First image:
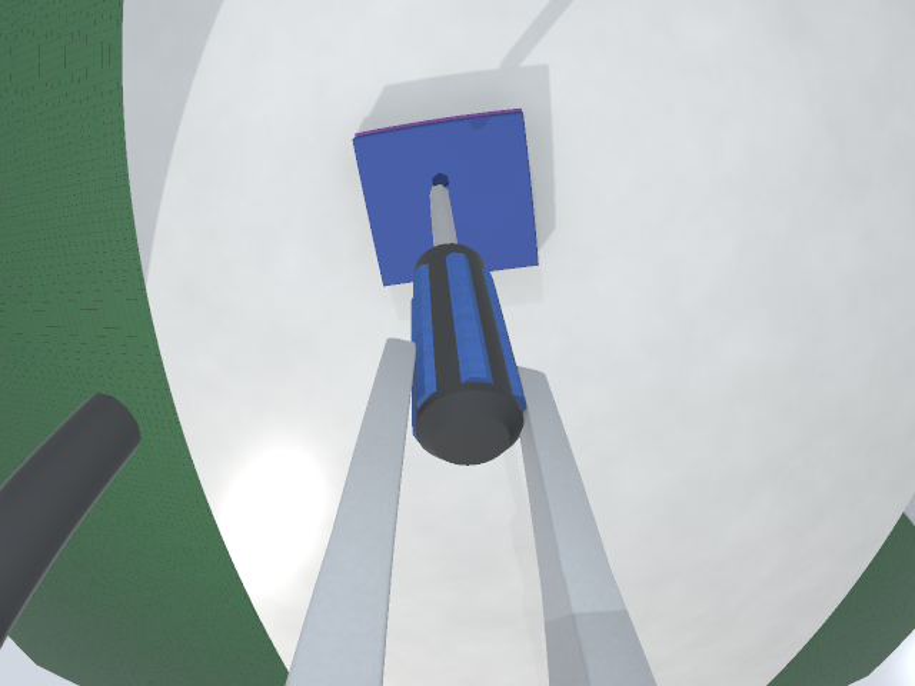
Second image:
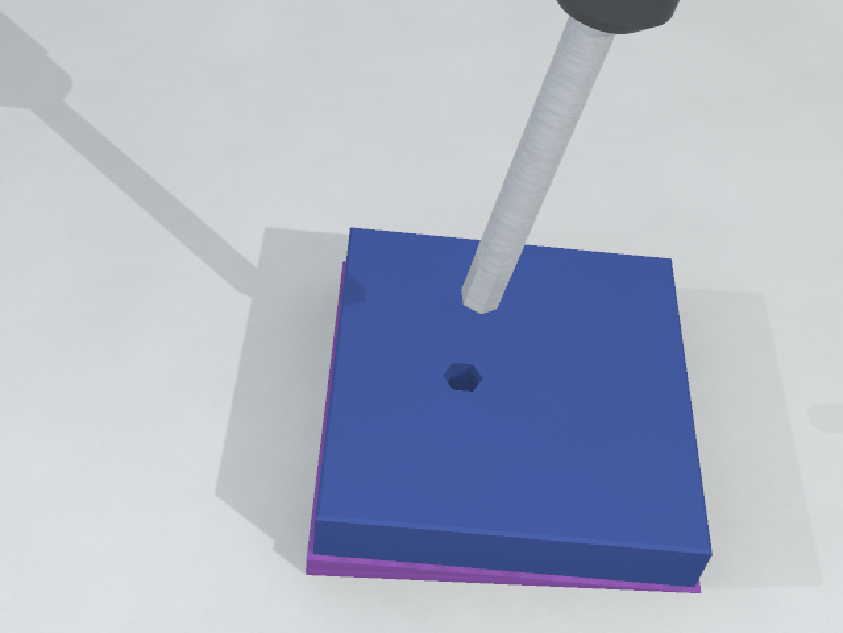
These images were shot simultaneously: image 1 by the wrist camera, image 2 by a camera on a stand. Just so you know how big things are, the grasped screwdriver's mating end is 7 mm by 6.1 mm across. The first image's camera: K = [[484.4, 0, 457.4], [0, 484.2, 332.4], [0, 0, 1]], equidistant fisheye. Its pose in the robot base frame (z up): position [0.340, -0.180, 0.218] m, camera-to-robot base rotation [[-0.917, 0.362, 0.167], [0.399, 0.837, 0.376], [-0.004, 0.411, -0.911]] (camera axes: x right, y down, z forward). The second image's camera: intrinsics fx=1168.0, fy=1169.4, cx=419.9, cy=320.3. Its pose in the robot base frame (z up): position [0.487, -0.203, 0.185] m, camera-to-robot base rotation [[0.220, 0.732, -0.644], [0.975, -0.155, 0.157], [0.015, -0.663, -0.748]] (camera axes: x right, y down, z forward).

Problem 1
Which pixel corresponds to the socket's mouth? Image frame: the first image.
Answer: (440, 181)
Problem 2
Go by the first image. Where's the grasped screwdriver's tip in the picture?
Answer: (438, 192)
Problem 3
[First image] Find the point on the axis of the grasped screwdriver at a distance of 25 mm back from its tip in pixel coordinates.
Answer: (442, 218)
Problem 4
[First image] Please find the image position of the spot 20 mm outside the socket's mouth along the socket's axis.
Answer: (439, 191)
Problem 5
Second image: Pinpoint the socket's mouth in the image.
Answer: (462, 376)
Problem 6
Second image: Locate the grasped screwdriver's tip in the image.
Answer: (478, 301)
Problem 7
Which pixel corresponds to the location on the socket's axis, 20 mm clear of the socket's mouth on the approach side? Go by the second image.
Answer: (476, 305)
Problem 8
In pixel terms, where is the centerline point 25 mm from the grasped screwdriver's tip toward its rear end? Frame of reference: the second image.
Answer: (523, 192)
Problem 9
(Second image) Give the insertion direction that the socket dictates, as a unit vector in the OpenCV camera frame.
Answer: [-0.09, 0.66, 0.75]
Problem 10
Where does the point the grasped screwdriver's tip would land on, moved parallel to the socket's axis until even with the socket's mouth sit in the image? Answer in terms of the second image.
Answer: (463, 377)
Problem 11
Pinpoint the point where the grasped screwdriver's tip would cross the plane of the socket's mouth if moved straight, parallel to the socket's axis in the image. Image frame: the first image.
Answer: (440, 181)
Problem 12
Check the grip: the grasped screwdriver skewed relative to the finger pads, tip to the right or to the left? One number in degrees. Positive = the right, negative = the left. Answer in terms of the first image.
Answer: -6.3
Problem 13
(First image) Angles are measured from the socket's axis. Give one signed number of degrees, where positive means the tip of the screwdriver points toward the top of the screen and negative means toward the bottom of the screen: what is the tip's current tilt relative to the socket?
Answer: 8.4
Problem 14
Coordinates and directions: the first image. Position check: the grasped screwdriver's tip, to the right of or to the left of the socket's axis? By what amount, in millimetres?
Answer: 0.1 mm left
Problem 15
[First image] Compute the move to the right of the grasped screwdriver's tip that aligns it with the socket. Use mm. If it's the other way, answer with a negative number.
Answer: 0.1
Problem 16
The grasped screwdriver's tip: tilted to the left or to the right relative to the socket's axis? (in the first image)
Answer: Left
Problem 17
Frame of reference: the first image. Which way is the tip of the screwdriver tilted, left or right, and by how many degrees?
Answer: Left, 4.2 degrees
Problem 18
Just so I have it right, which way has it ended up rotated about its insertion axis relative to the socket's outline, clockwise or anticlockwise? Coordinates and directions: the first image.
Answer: Clockwise
